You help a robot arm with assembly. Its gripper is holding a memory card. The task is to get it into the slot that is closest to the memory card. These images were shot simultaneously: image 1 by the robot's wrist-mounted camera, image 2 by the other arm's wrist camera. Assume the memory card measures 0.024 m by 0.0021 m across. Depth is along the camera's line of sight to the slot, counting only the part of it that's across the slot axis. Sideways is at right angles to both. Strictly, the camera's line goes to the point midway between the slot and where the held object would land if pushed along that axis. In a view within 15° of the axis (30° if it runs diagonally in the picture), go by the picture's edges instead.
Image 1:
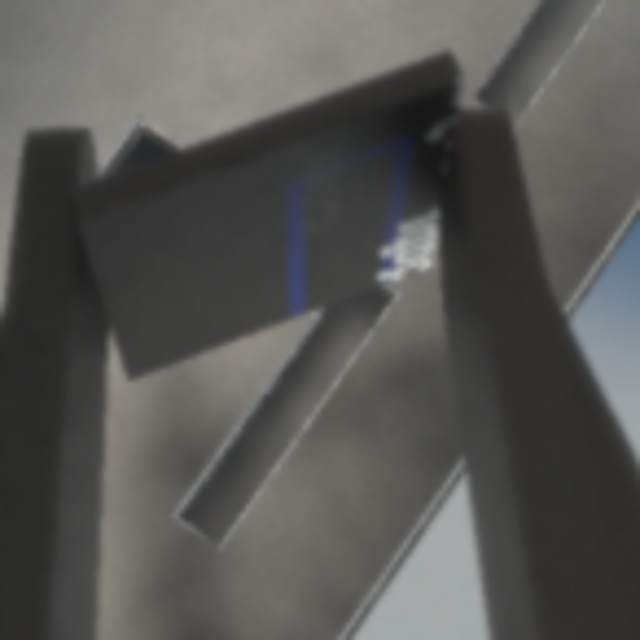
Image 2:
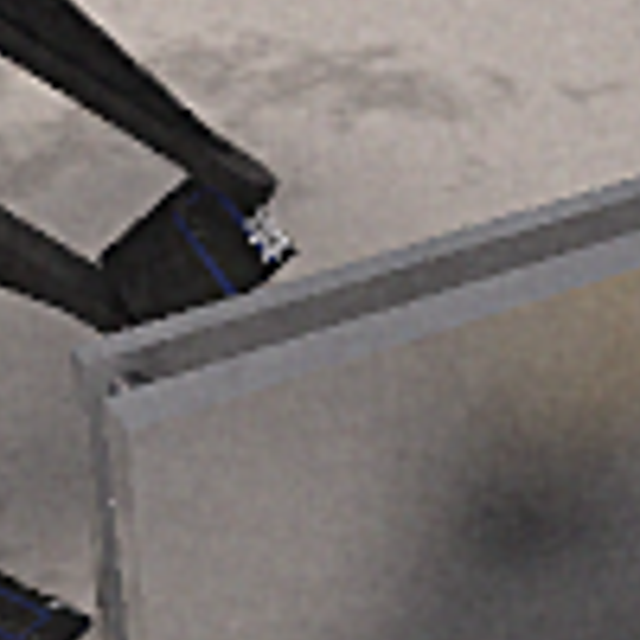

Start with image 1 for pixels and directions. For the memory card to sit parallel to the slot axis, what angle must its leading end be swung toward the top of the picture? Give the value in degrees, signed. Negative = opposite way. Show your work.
Leading end at (275, 311)
30 mm back along its center line: (267, 147)
If it were straight, that would be at (273, 214)
The difference has a component of 67.7 px toward the top of the picture
At about 16.62 px/mm, that's 67.7 / 16.62 = 4.1 mm
Its rear end leans asin(4.1 / 30) = 8° that way, so its leading end points toward the bottom of the picture
So: 8
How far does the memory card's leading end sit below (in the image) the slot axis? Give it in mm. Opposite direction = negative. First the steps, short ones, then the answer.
Leading end at (275, 311), slot at (287, 403)
Gap along the axis ≈ 21.9 mm
Pushed straight in, it lands at (276, 360)
Its miss has a component of 43.2 px toward the top of the picture
Scale that way ≈ 11.64 px/mm
Offset = 43.2 / 11.64 = 3.7 mm
So: -3.7
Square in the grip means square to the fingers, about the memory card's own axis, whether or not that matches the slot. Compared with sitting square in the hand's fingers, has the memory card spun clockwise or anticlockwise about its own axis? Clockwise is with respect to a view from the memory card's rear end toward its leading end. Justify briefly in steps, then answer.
Across its leading end, its midline runs from (123, 370) to (425, 254)
Square in the fingers, that would run from (113, 319) to (438, 303)
So it's rolled about 19° anticlockwise
So: anticlockwise
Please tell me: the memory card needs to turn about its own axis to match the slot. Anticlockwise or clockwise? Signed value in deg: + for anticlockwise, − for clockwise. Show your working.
Across its leading end, its midline runs from (123, 370) to (425, 254)
Matched to the slot, that would run from (180, 441) to (367, 187)
So it's rolled about 33° clockwise
So: 33
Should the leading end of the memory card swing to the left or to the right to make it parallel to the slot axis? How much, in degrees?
1° left
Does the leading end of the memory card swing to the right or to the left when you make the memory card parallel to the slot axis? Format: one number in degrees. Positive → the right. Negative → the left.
-1
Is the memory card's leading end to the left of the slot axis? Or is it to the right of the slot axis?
left
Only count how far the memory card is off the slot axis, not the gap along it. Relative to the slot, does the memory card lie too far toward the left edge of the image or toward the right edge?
It lies too far toward the left edge.
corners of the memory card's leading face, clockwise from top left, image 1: (118, 357), (420, 242), (431, 266), (128, 383)
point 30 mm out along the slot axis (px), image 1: (288, 342)
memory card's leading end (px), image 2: (230, 305)
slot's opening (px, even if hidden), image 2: (284, 377)
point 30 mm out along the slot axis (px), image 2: (188, 264)
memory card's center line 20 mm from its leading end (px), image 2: (184, 243)
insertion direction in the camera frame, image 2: [0.48, 0.55, -0.69]
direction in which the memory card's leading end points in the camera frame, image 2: [0.38, 0.50, -0.77]
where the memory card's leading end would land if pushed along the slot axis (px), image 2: (302, 389)
